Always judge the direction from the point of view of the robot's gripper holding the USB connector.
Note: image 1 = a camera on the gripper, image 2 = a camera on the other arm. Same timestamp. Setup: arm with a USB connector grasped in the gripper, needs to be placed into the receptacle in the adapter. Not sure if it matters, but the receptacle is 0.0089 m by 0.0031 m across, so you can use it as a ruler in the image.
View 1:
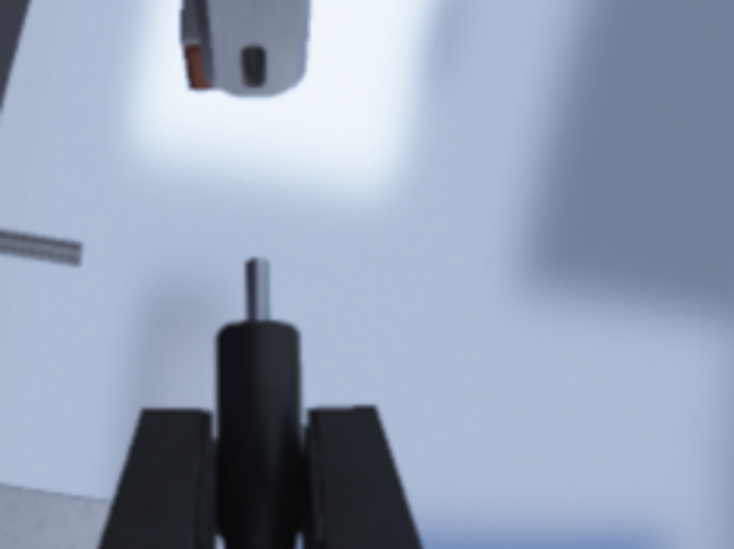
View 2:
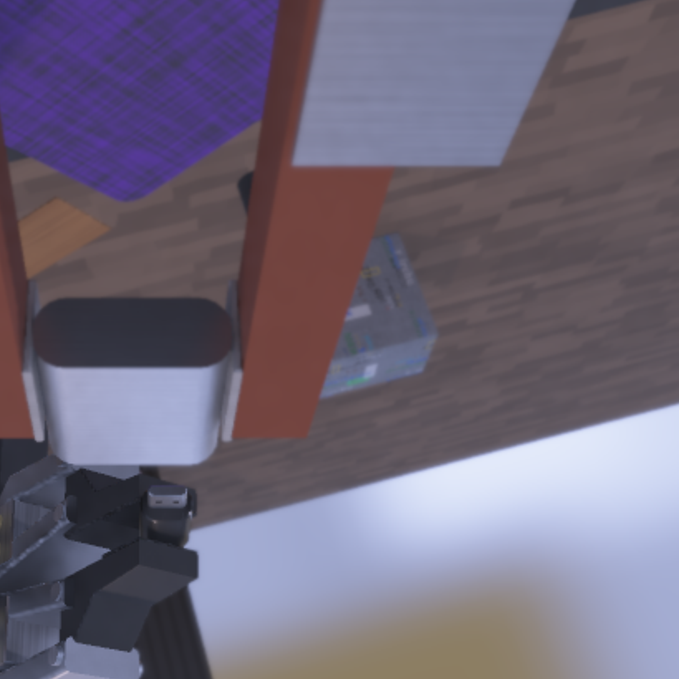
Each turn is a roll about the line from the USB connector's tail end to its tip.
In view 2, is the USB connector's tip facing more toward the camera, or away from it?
Toward

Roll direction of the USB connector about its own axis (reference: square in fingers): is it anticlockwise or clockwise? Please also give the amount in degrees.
0 degrees
